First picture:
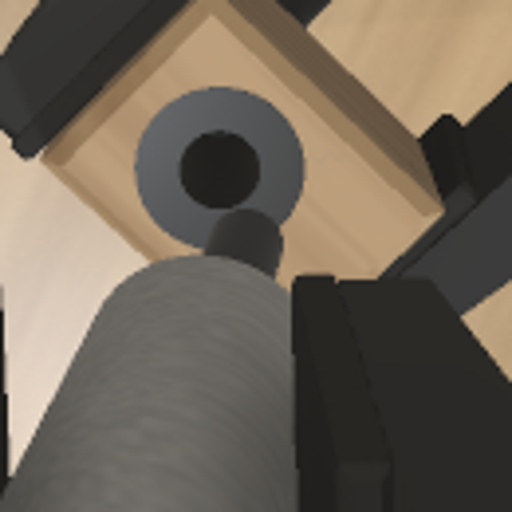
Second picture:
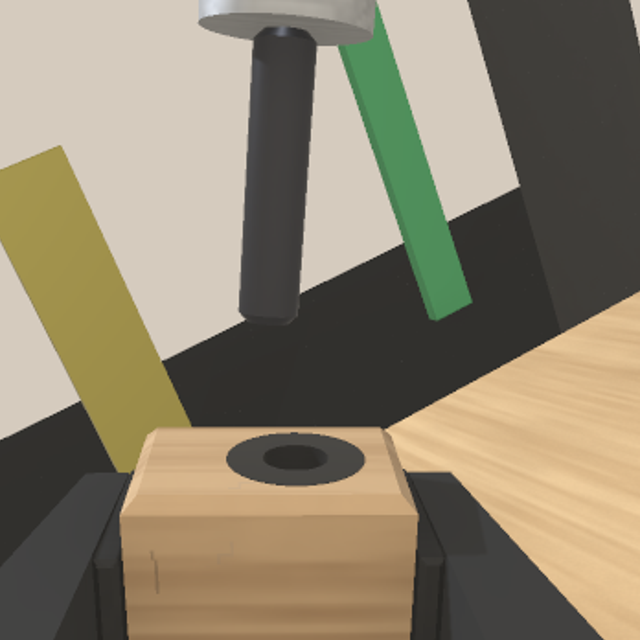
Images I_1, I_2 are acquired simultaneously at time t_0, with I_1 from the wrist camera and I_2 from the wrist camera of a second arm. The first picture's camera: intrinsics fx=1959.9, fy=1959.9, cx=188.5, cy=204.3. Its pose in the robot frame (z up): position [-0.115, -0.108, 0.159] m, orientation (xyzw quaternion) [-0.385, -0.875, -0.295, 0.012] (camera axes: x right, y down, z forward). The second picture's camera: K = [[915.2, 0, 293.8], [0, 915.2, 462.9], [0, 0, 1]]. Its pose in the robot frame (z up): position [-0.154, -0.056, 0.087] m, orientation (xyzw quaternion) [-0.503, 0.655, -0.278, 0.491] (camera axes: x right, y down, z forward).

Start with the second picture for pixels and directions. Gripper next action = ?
Tilt the held plug's tail end 4° left and 6° towards the camera, pivoting on its tip. Move the held plug 2 mm right. Then push it straight in.
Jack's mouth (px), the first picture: (219, 170)
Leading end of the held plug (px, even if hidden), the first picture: (247, 240)
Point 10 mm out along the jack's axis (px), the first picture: (219, 218)
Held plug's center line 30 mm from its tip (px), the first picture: (162, 484)
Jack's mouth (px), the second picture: (295, 457)
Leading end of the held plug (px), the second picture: (267, 322)
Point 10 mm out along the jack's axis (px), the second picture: (296, 320)
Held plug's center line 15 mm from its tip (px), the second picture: (282, 82)
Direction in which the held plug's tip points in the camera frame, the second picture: [-0.07, 0.96, 0.28]
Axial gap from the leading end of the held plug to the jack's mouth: 10 mm
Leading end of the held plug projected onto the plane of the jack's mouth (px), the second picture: (268, 458)
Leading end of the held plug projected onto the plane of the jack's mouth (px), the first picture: (245, 191)

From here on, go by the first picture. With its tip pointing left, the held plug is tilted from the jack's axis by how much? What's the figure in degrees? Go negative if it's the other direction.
-7

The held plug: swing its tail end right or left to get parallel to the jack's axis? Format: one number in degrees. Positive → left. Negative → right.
-7
